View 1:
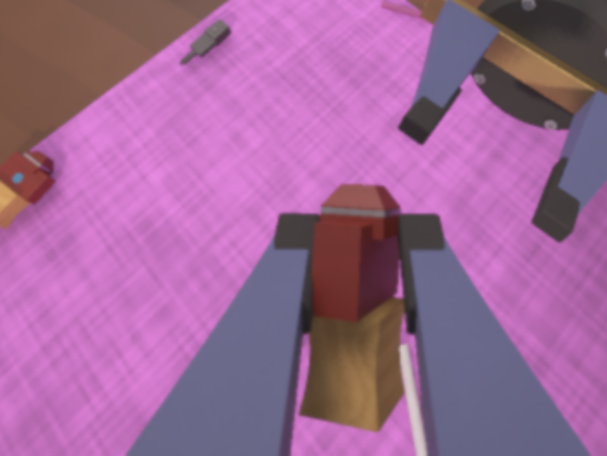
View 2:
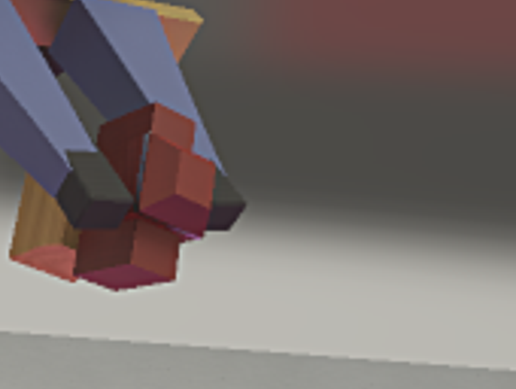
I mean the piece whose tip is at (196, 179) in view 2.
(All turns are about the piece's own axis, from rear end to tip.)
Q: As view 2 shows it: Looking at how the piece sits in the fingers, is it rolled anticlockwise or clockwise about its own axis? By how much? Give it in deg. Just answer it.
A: 19° clockwise
